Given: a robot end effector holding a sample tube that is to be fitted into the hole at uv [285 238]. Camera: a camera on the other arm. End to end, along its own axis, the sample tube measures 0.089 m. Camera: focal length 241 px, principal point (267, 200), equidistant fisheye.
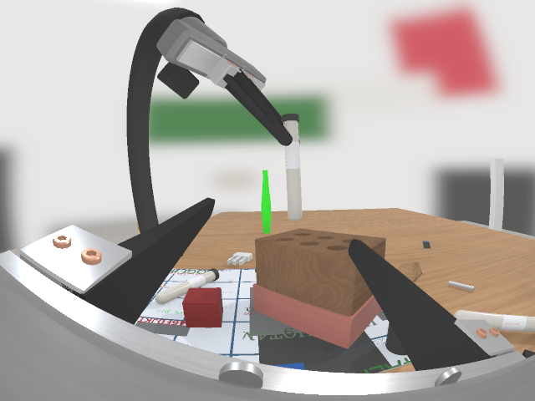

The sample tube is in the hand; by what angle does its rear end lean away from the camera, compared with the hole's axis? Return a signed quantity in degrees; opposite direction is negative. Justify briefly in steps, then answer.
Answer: If it were straight, the sample tube would be seen about 81° from end-on
It's seen about 79° from end-on
Its rear end leans 81 - 79 = 2° nearer to the camera, so its tip points further from the camera
Answer: -2

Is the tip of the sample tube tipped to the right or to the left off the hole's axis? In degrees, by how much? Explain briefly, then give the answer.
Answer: Tip at (295, 221)
50 mm back along its center line: (292, 161)
If it were straight, that would be at (294, 161)
The difference has a component of 1.3 px to the left
At about 1.21 px/mm, that's 1.3 / 1.21 = 1.1 mm
Its rear end leans asin(1.1 / 50) = 1° that way, so its tip points to the right
Answer: Right, 1 deg

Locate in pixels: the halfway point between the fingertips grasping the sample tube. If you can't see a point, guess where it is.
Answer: (293, 145)

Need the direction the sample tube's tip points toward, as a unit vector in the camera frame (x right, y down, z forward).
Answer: [0.05, 0.99, 0.11]

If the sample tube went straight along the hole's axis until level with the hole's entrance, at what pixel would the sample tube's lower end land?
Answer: (295, 237)
